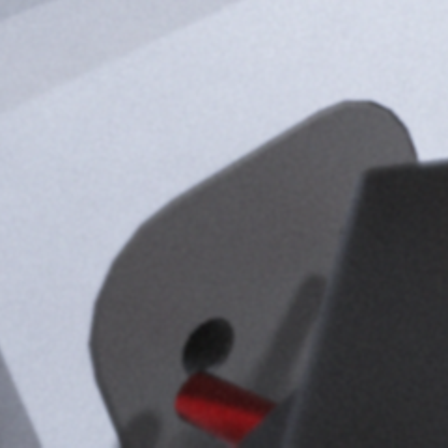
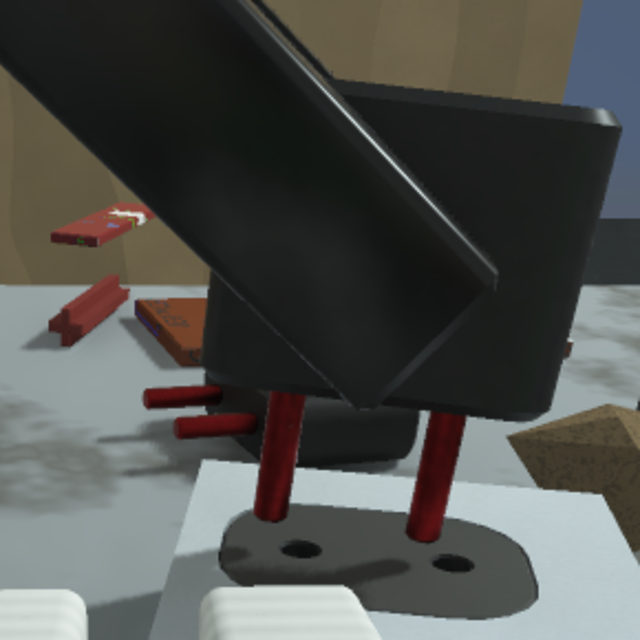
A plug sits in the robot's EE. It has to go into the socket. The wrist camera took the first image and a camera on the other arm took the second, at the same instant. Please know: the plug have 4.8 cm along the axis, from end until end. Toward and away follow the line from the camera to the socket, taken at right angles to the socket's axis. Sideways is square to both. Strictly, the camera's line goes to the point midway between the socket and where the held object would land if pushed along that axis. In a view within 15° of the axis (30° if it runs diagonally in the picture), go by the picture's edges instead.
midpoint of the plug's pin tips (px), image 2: [345, 528]

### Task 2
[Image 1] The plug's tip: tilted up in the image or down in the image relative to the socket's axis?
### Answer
down

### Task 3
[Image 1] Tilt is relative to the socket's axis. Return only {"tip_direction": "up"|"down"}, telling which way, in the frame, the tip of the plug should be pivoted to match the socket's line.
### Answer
{"tip_direction": "up"}
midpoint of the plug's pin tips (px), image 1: [276, 326]
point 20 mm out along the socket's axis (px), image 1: [434, 361]
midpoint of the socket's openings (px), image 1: [288, 287]

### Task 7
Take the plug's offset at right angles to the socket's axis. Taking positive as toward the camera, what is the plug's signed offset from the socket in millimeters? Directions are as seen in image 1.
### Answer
+2.3 mm

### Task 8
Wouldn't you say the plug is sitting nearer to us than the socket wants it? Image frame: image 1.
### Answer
Yes
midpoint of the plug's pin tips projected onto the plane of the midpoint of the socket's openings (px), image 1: [254, 314]
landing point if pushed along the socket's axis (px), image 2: [341, 553]
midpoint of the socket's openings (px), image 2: [375, 556]
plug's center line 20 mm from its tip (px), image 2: [375, 364]
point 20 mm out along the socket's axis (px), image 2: [400, 398]
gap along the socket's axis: 3.3 mm
